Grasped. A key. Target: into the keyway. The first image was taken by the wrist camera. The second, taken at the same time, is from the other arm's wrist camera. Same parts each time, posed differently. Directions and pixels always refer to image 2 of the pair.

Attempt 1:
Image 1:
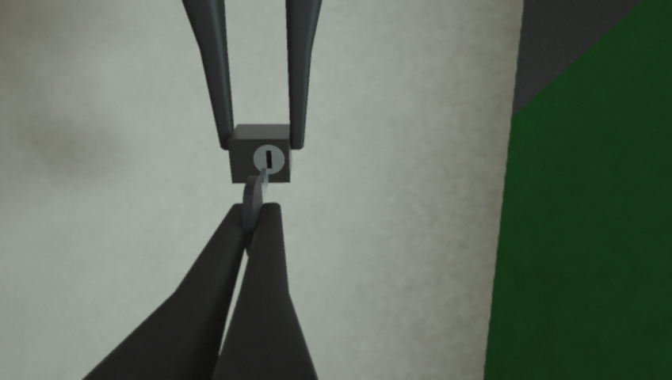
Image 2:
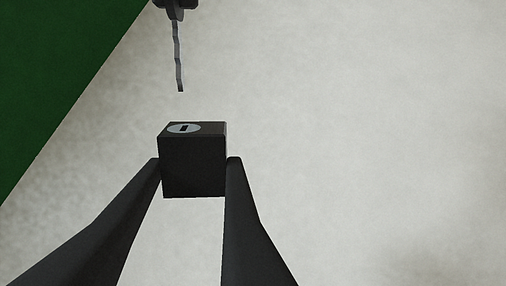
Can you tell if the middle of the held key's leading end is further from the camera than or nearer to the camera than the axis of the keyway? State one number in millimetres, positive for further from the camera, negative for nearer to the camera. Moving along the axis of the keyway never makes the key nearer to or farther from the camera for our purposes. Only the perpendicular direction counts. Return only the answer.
0.0
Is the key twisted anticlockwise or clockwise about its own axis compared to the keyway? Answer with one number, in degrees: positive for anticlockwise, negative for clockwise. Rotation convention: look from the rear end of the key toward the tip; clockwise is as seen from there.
0
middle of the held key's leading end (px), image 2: (181, 91)
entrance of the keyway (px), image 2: (184, 128)
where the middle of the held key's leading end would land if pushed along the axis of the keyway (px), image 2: (184, 128)
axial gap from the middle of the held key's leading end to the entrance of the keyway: 16.5 mm

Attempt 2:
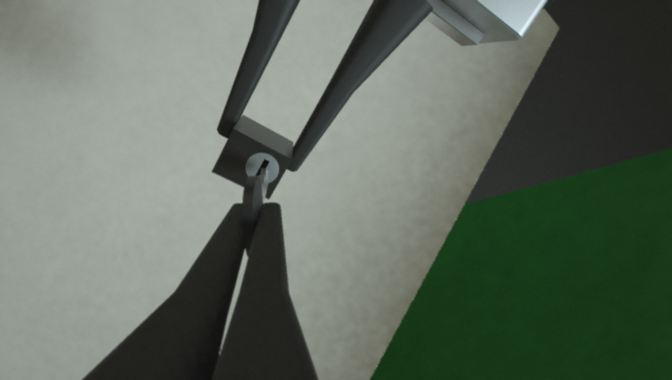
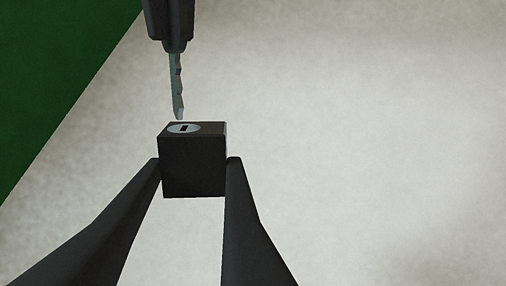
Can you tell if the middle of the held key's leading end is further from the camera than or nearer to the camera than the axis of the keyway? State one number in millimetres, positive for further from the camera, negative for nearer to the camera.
-0.5
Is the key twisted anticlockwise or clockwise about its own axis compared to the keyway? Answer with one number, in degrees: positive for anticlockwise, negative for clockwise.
30
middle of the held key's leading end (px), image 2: (179, 119)
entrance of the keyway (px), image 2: (184, 128)
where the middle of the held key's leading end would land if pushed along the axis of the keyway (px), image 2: (180, 128)
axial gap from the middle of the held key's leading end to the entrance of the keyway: 4.3 mm
